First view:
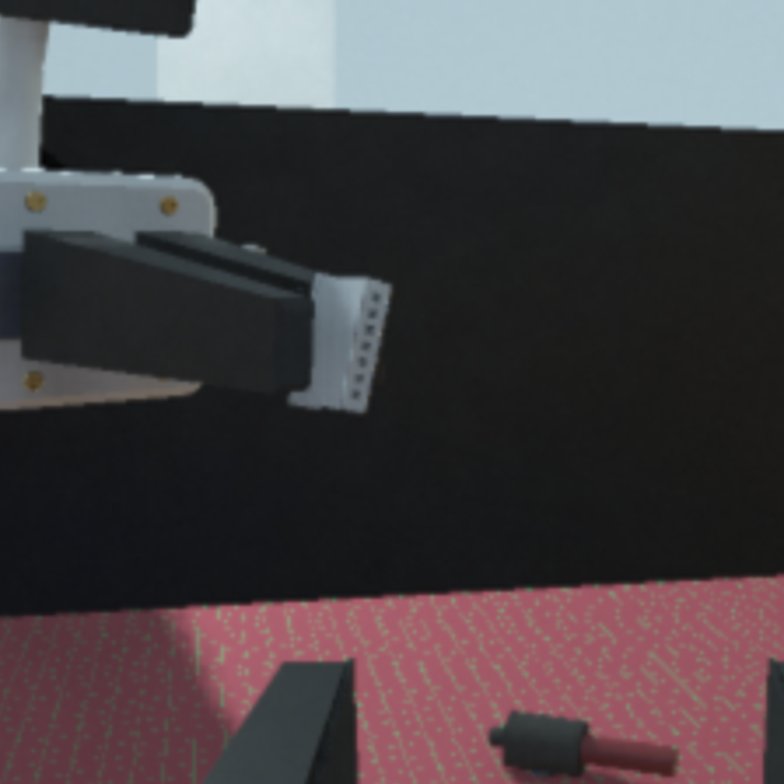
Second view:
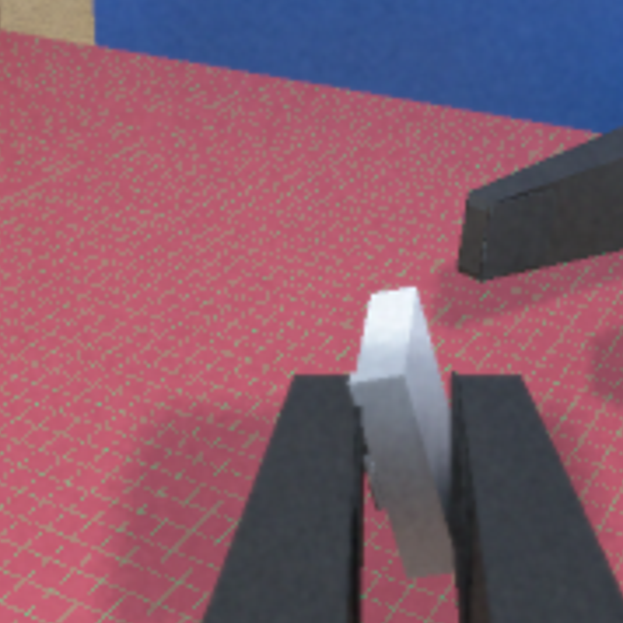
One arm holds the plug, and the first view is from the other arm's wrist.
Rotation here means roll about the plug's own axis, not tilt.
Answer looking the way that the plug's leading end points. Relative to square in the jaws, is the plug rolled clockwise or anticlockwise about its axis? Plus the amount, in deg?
anticlockwise, 14°
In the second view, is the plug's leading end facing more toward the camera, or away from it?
away
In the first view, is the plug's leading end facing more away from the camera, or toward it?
toward
